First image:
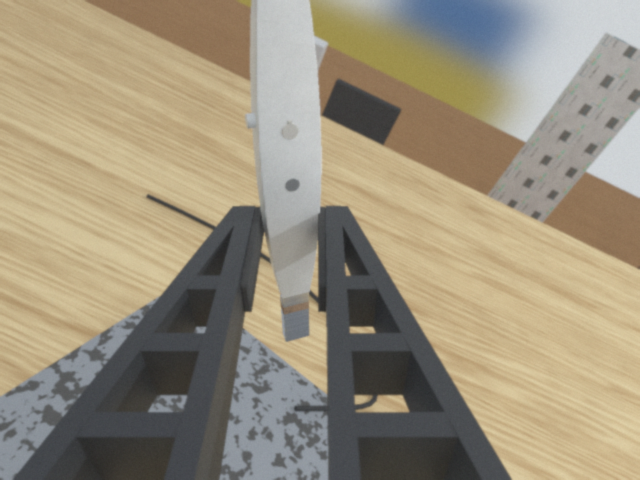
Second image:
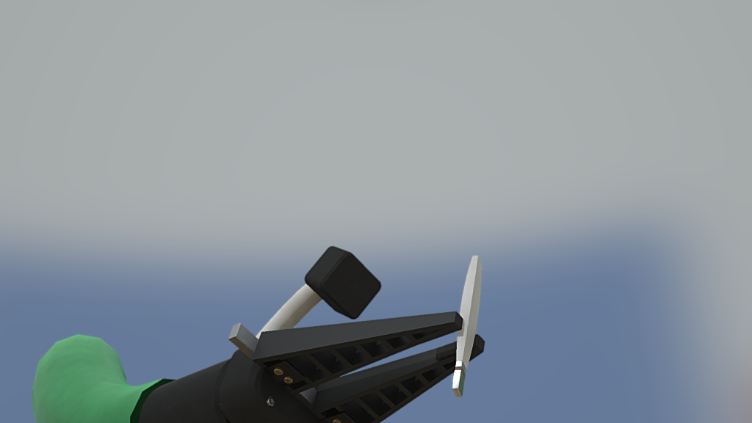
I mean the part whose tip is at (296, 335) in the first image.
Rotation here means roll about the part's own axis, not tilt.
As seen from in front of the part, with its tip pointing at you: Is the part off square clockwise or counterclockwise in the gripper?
Clockwise

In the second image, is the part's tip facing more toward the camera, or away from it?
Toward

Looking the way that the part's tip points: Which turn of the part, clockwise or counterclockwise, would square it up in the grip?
Clockwise

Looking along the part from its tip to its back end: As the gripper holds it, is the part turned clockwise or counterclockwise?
Clockwise
